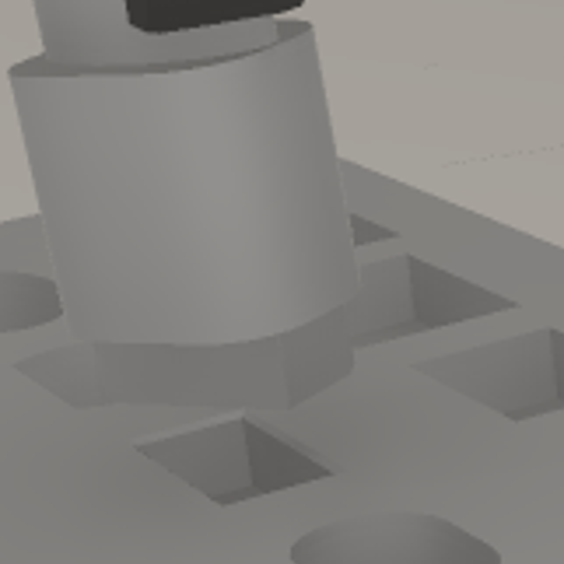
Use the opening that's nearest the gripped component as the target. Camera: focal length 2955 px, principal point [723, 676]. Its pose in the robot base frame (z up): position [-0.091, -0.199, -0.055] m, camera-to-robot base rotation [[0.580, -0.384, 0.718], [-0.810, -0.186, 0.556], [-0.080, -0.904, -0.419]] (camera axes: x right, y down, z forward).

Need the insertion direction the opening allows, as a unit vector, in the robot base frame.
[0.00, 0.00, -1.00]
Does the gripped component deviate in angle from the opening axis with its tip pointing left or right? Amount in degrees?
Right, 3°
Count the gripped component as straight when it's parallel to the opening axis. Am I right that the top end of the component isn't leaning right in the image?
Yes
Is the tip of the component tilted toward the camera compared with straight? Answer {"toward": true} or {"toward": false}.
{"toward": true}
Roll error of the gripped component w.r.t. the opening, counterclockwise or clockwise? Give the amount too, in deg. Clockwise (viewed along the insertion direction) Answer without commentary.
Counterclockwise, 30°
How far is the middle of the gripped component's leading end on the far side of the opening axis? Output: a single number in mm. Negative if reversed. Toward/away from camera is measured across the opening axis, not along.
-2.4
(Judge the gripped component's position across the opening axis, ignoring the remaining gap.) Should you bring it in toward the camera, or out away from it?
Out away from it
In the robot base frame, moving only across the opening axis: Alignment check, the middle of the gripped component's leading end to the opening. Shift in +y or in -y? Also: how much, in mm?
+y, 2.4 mm
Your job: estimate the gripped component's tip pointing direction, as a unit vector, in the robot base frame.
[0.01, -0.06, -1.00]
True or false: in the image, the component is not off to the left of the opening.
True
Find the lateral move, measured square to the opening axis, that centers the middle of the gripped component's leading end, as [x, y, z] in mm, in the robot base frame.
[1.0, 2.4, 0.0]
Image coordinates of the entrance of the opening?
[233, 455]
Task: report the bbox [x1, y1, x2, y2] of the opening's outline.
[132, 411, 339, 502]
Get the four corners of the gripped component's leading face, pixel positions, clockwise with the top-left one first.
[112, 403], [178, 368], [350, 373], [288, 410]
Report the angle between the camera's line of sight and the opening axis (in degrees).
71°
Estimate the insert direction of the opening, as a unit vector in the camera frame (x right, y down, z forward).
[0.08, 0.90, 0.42]
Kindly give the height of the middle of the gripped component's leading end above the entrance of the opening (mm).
8.4 mm
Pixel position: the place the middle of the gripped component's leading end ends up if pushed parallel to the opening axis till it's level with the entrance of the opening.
[242, 461]
